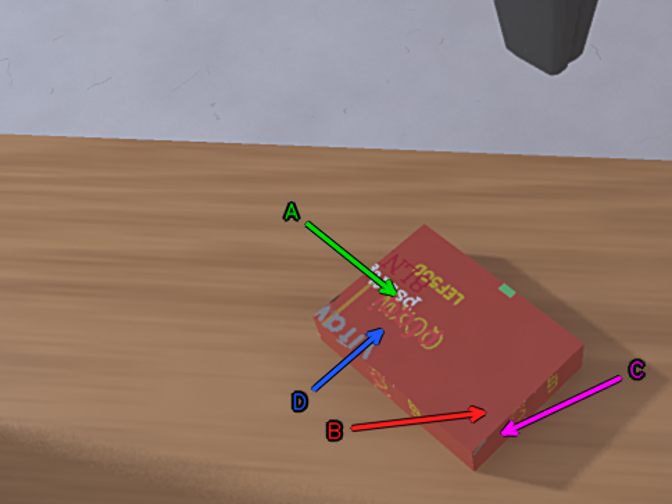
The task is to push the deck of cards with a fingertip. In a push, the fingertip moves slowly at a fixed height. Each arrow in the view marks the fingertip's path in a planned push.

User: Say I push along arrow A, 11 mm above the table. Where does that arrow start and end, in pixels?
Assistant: From (307, 224) to (393, 293)

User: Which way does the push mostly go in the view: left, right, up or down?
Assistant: right

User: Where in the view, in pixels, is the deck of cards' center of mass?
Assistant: (448, 341)

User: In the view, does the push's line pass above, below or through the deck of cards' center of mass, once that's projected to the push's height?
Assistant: Through it

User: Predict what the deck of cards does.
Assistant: It slides along with almost no turn.
